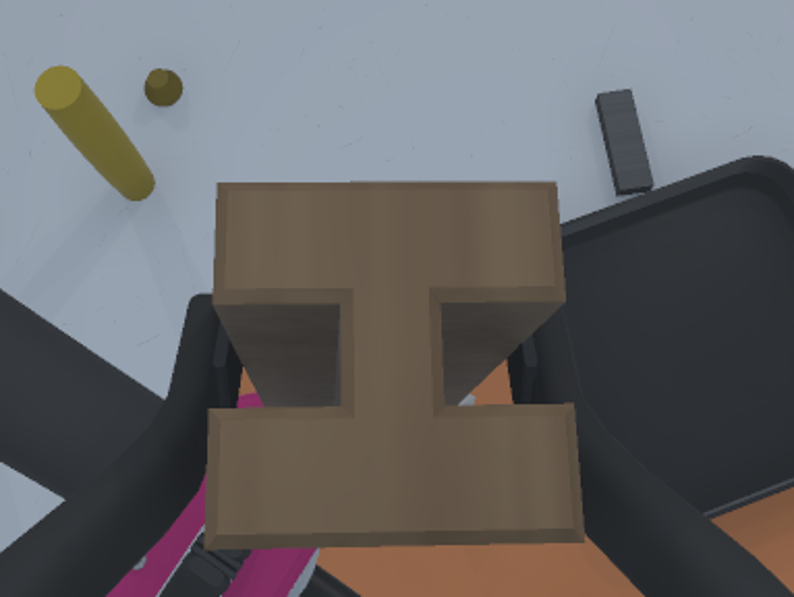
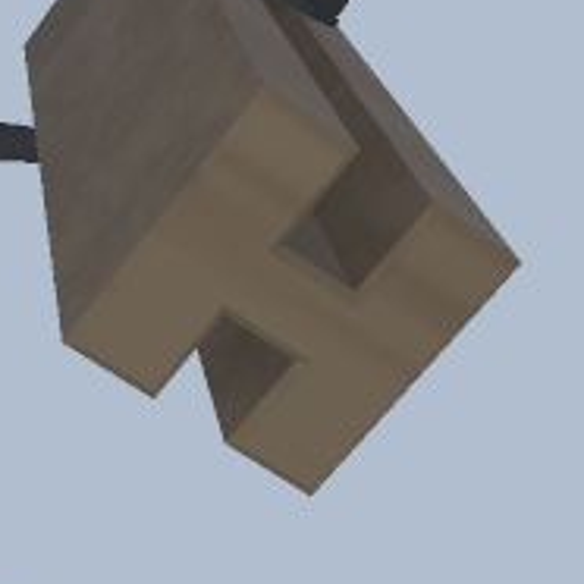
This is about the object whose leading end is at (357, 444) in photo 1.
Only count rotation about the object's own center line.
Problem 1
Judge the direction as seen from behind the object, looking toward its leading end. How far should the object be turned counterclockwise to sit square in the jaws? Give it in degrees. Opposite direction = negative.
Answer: -1

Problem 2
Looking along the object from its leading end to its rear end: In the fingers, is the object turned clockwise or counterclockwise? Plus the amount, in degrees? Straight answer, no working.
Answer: 1° clockwise

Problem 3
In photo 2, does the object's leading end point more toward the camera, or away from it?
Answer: Toward
